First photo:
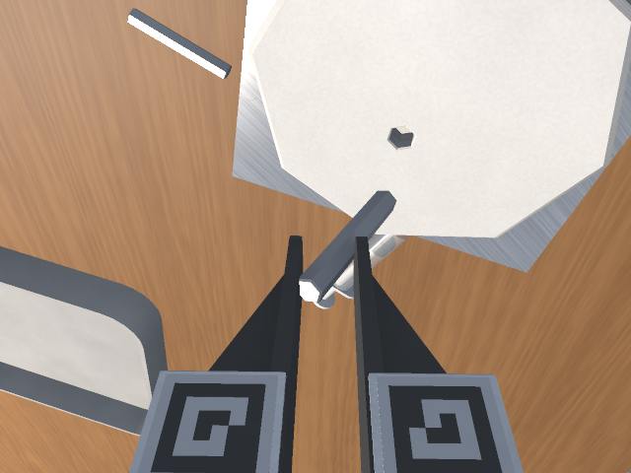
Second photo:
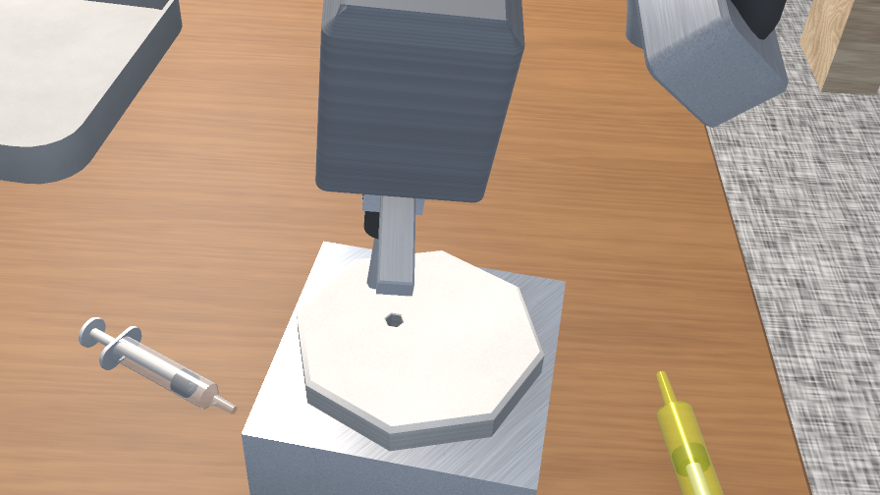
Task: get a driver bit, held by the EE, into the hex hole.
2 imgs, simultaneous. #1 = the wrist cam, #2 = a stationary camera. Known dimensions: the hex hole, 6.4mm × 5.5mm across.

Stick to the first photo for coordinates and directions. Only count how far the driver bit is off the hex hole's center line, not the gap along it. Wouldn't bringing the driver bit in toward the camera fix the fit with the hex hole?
Yes
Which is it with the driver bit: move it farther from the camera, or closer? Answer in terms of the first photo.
Move it closer to the camera, 6.8 mm.
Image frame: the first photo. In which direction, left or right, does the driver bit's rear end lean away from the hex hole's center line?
left
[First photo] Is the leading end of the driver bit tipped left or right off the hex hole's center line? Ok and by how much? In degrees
right, 15°
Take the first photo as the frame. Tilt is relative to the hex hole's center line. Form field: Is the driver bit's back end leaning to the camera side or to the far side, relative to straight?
The back end leans 6° to the camera side.
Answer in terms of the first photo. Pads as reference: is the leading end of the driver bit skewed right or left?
right
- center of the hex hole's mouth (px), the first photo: [401, 138]
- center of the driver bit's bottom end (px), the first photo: [385, 199]
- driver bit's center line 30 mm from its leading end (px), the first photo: [323, 273]
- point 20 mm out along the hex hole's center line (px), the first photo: [387, 188]
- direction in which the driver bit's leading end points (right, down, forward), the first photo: [0.47, -0.51, 0.72]
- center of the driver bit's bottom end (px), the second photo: [374, 285]
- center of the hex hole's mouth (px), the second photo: [394, 320]
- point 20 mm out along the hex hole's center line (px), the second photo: [395, 277]
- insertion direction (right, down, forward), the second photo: [-0.05, 0.74, 0.67]
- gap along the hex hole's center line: 15.5 mm
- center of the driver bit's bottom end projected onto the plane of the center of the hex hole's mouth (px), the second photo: [374, 318]
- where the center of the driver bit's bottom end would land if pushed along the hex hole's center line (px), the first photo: [396, 161]
